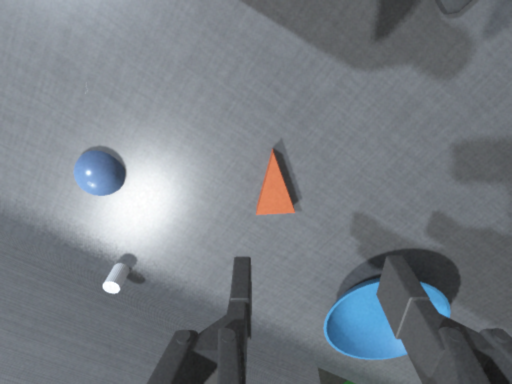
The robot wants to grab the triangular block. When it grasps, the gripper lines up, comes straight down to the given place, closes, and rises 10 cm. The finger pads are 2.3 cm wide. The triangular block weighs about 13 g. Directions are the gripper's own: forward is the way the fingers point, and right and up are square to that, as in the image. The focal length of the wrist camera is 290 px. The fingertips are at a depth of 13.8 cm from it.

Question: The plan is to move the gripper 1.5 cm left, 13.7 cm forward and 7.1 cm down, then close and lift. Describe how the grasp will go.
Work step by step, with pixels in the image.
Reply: Open fingertips: (241, 225) and (301, 225)
Their height above the table: 0.5 cm
Way in: clear.
Between the pads: nothing. They close 0.7 cm to the side of it.
Answer: The fingers miss it, and close on air.
